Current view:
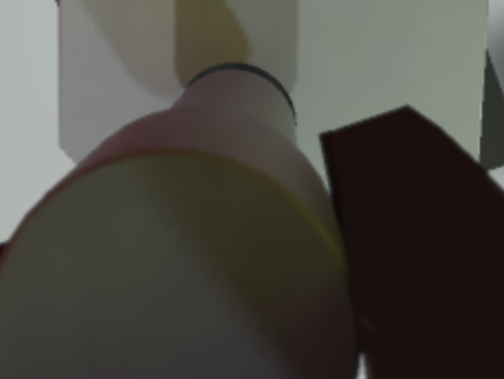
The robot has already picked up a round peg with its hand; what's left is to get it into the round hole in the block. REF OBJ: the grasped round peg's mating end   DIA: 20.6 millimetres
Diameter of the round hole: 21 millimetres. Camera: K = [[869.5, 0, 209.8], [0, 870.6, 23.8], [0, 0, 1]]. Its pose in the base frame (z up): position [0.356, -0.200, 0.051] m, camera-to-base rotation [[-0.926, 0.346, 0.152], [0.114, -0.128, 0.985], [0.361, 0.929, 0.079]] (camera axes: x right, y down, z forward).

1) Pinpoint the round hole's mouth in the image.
(234, 123)
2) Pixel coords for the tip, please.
(232, 132)
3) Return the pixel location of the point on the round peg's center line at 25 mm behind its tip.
(222, 163)
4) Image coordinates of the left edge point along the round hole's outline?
(173, 121)
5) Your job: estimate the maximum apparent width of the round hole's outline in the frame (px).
124
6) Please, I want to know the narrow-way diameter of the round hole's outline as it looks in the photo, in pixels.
119
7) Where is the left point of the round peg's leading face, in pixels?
(169, 130)
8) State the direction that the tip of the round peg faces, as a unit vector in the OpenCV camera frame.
[0.08, -0.05, 1.00]
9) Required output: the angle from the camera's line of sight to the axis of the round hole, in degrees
15
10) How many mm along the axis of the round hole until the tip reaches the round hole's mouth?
Can't tell exactly when looking along the axis: probably 0 to 13 mm. A look from the side would help.
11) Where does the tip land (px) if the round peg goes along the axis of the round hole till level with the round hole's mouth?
(235, 123)
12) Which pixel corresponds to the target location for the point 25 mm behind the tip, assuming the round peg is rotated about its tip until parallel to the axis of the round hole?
(215, 178)
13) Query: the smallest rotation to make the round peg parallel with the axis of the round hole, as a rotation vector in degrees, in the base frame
[-4, 0, 4]
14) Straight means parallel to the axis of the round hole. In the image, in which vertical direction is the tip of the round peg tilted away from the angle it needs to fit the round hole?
Down
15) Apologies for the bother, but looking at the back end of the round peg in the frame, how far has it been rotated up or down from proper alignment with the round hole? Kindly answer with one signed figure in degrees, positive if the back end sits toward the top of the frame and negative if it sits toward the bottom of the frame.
+5°
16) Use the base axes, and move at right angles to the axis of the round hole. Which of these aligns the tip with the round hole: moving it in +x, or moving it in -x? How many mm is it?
0 mm
